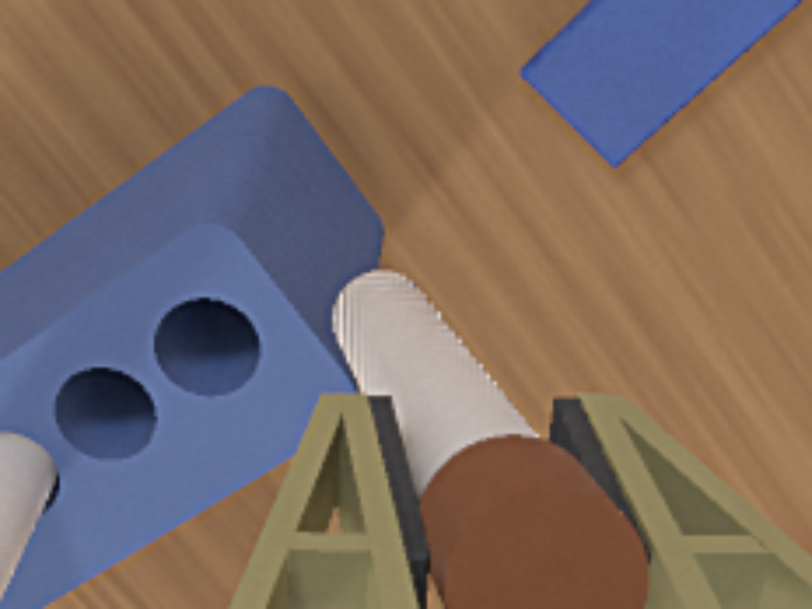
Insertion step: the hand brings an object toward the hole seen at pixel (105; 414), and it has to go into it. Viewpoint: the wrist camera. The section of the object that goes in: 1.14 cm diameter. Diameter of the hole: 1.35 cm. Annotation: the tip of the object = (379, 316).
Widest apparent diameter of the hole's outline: 104 px
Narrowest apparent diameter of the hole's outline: 90 px
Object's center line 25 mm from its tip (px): (407, 361)
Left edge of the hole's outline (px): (55, 399)
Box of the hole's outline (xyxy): [54, 367, 156, 460]
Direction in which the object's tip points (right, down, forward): [0.00, -0.29, 0.96]
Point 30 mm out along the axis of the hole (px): (53, 533)
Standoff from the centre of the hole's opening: 1.6 mm
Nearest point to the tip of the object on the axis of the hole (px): (102, 420)
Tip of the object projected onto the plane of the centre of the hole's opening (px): (380, 311)

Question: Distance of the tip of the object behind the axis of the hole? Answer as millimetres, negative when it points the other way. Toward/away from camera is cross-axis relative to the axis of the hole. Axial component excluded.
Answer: -25.0

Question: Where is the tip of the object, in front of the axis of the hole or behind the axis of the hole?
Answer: In front

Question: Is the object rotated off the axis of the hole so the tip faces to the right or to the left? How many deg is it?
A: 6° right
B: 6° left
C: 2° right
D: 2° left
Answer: B

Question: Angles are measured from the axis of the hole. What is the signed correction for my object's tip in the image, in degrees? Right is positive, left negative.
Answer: 6°

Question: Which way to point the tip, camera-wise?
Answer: Toward the camera.

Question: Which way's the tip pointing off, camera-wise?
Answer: Away from the camera.
